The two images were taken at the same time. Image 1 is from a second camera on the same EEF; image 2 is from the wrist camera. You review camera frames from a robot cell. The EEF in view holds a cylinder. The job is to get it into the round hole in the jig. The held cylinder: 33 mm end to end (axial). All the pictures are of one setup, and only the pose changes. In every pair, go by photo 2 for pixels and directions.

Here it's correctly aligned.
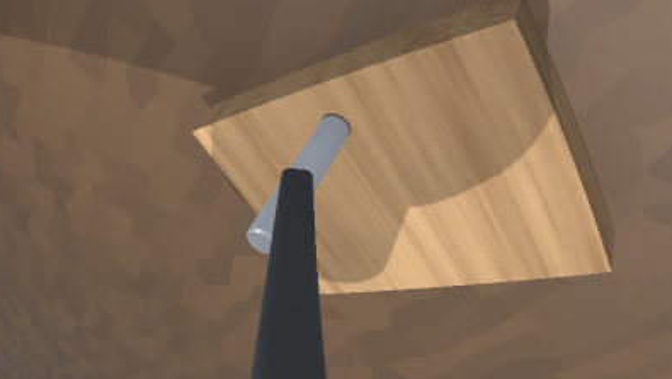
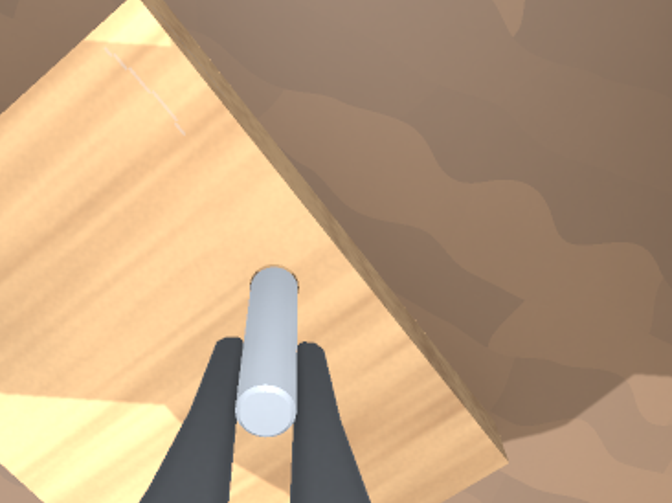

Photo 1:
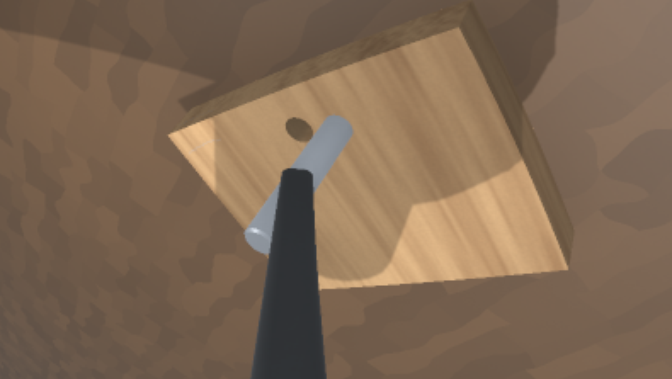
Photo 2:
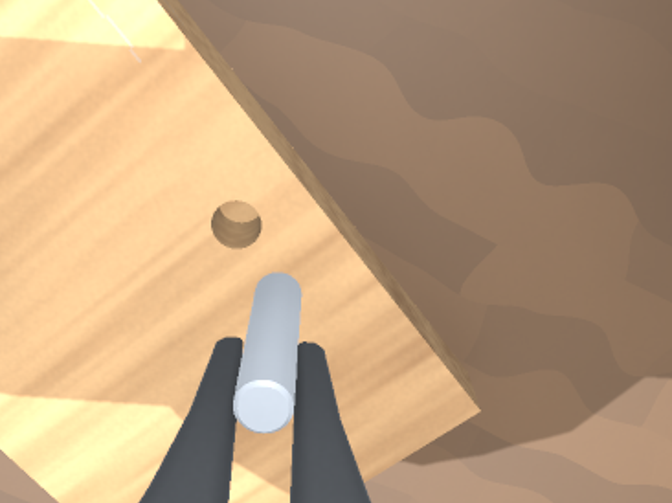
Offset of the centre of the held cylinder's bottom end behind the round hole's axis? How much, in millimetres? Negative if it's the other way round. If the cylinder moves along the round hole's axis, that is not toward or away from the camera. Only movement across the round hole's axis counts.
8
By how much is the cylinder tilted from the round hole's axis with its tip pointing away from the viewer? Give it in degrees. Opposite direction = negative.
2
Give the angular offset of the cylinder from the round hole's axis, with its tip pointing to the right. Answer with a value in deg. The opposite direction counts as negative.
2

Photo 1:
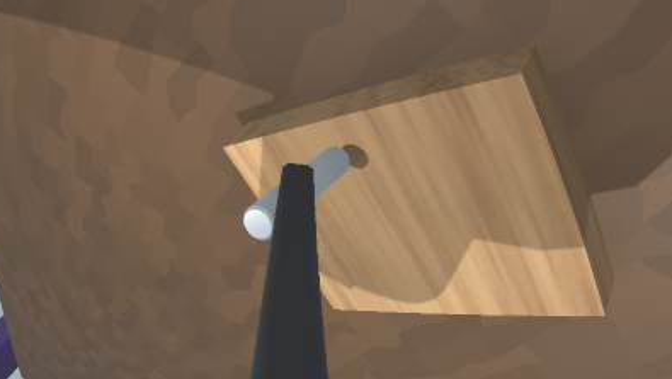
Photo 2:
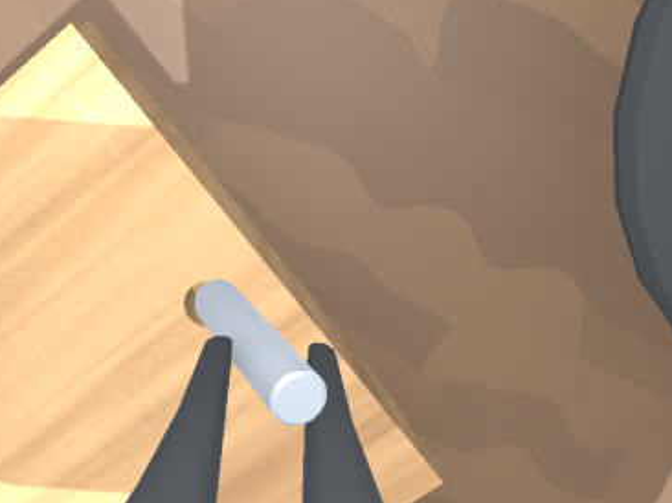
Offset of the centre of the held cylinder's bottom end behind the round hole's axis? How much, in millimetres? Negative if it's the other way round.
-2
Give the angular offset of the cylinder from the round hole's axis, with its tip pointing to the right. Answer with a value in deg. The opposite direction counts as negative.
-19

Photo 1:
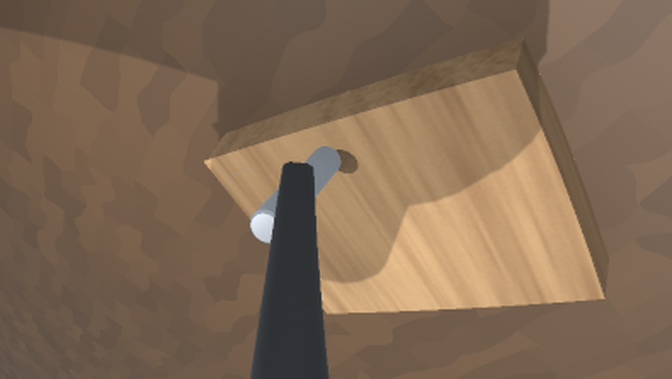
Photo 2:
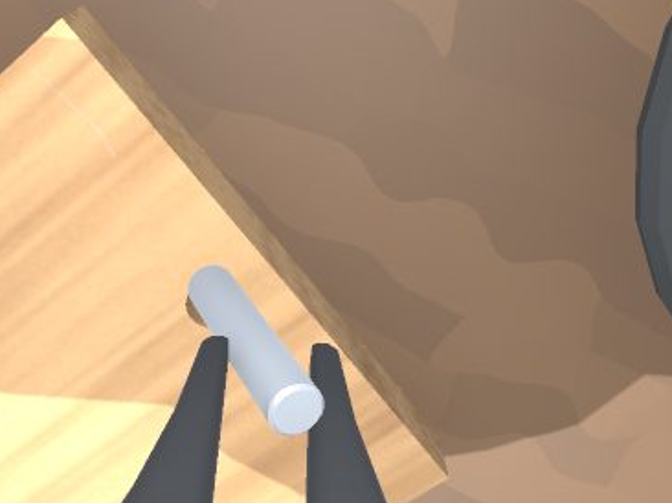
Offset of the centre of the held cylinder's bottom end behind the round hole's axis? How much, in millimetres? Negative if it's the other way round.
-3
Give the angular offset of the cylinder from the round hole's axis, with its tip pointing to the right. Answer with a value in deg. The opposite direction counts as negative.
-21

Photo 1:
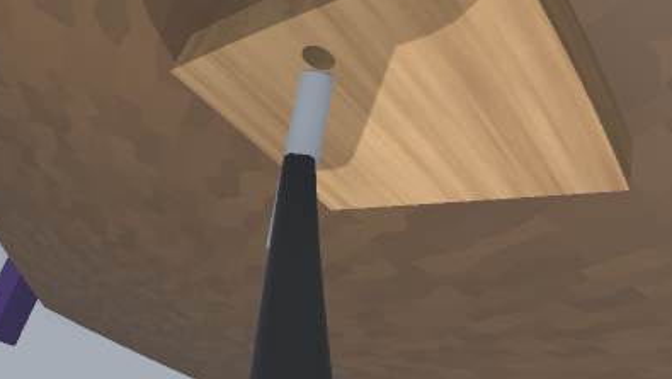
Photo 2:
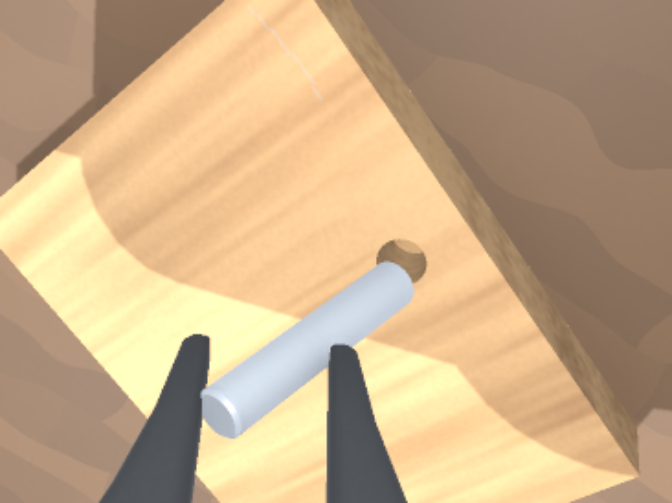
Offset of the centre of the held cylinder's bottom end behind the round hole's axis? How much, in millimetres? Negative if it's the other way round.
1
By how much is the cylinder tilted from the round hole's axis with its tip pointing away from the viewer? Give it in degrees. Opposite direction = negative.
-14
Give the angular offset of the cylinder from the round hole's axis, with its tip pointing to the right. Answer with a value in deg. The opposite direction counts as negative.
21

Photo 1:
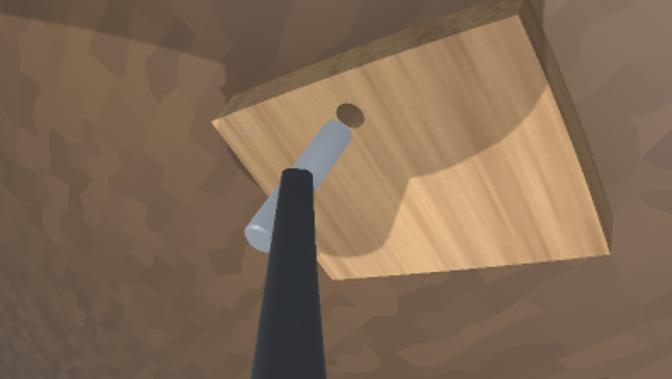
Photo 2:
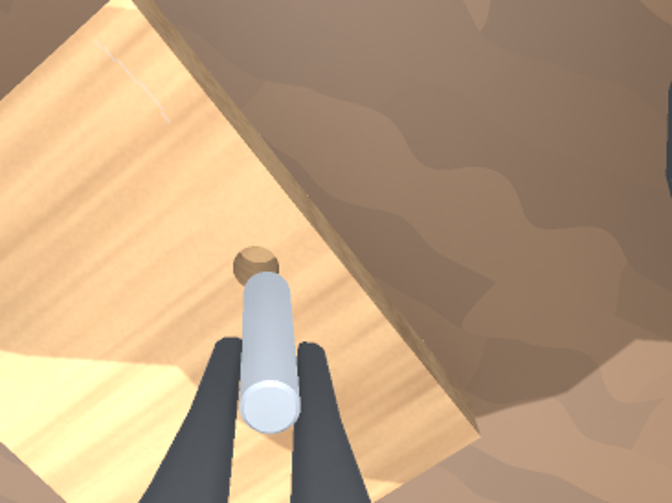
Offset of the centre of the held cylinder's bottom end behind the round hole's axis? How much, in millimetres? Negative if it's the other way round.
0
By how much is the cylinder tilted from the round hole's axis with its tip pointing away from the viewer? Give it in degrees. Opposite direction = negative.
2
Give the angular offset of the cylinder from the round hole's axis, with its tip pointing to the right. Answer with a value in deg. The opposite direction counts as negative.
-2
